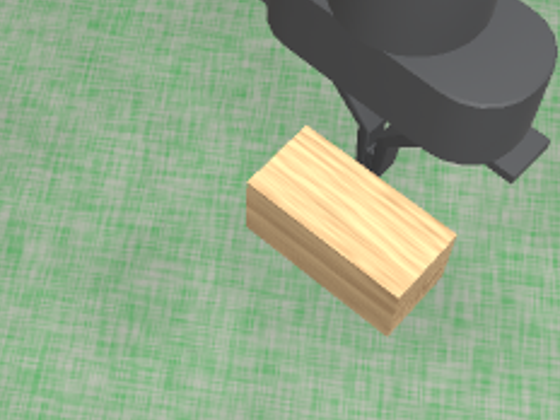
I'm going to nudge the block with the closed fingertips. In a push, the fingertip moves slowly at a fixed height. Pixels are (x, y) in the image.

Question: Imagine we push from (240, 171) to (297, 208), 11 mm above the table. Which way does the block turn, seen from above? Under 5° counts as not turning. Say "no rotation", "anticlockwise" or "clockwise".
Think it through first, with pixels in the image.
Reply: In the image, it goes mostly right.
The center of mass is at (346, 230). Projected to the push's height, it's at (344, 239).
The push's line passes through the center of mass.
Pushing right, through the center of mass, slides it with almost no turn.
Answer: no rotation
